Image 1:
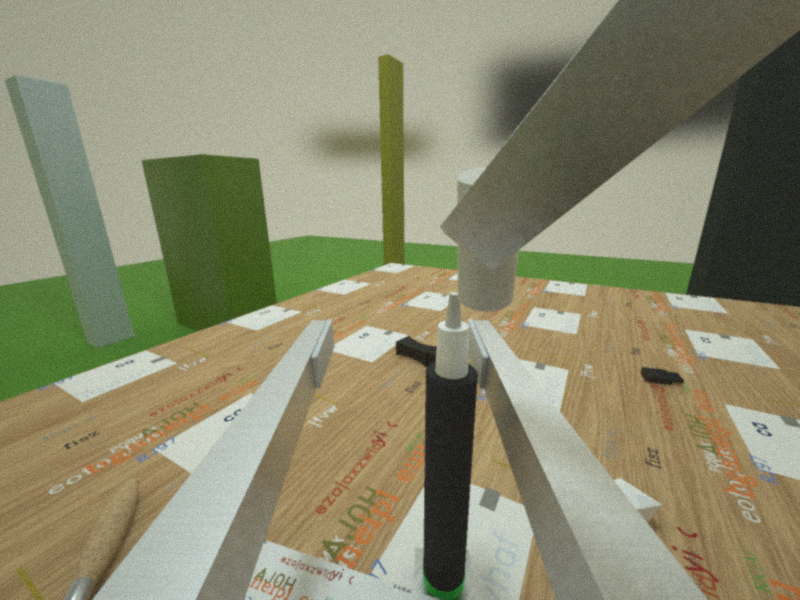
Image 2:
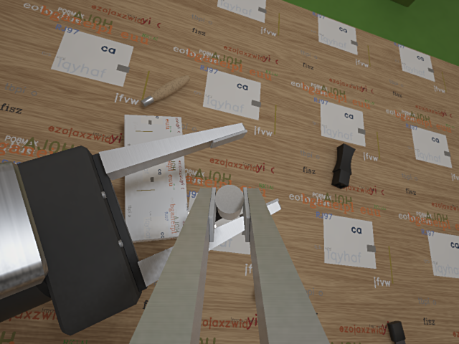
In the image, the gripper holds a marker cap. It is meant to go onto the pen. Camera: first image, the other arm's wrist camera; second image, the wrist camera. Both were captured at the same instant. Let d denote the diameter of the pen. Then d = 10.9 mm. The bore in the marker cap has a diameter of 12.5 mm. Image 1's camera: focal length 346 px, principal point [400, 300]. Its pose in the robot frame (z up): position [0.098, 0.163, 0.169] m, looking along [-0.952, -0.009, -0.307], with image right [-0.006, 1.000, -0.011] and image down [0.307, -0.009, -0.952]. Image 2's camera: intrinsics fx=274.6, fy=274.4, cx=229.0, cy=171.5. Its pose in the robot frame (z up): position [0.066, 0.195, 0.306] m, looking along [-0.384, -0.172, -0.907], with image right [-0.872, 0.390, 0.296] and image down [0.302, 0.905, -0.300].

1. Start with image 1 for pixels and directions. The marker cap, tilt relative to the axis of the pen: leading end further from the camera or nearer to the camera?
further
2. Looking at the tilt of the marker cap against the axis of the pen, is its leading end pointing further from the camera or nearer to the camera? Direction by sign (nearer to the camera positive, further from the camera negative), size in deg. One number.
-17
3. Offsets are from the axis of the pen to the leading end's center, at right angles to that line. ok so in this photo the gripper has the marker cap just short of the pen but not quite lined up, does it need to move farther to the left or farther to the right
farther to the left
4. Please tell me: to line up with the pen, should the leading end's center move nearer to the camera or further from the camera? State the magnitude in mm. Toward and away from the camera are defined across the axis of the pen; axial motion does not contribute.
11.0 mm further
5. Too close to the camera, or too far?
Too close.
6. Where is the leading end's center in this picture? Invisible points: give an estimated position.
[484, 296]
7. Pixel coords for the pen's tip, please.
[454, 293]
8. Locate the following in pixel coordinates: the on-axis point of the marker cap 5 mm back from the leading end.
[485, 280]
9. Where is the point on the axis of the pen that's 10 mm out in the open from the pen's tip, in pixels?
[455, 262]
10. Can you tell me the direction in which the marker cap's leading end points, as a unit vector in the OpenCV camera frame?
[0.10, 0.82, 0.56]
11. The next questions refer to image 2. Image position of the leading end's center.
[229, 208]
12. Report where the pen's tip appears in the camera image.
[240, 193]
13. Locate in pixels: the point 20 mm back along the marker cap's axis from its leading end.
[229, 203]
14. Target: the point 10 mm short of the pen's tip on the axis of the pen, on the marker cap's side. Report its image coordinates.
[245, 189]
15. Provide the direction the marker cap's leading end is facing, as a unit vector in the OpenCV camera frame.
[0.00, 0.27, 0.96]
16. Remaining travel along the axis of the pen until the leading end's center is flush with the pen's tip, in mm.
2.9 mm
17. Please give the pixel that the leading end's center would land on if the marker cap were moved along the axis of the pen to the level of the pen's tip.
[228, 209]
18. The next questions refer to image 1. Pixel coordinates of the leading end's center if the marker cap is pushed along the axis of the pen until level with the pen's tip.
[484, 306]
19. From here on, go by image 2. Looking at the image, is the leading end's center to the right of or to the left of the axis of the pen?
left
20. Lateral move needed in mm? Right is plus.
8.8 mm
